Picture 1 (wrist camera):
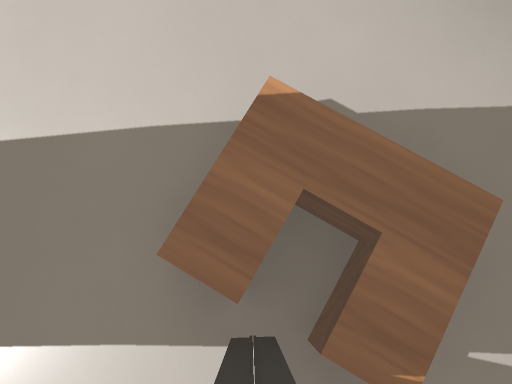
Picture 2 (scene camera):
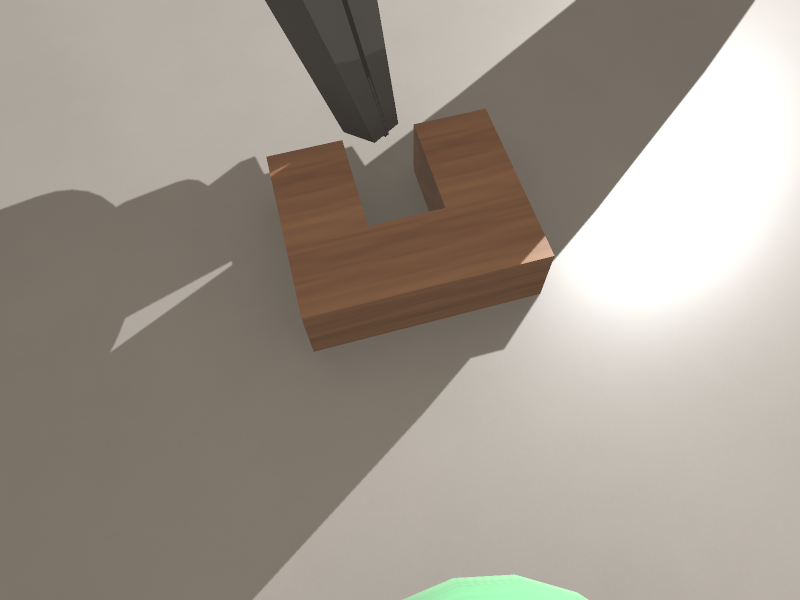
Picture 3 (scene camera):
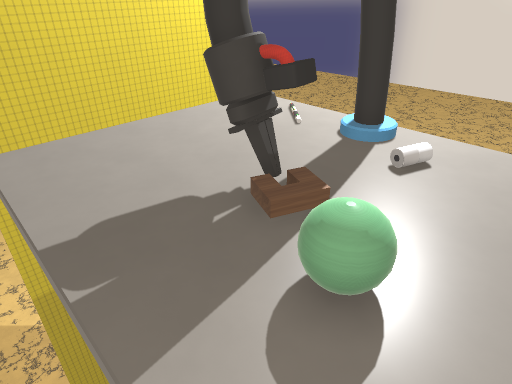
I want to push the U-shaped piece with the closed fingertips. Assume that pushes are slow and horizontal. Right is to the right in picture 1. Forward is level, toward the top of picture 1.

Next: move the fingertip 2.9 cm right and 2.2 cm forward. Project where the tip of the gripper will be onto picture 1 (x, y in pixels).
(358, 279)

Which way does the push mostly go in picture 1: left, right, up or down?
right

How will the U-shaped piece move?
It slides, and turns counterclockwise by about 20° (seen from above).

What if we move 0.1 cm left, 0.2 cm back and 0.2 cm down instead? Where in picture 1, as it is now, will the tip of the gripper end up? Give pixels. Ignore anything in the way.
(251, 369)
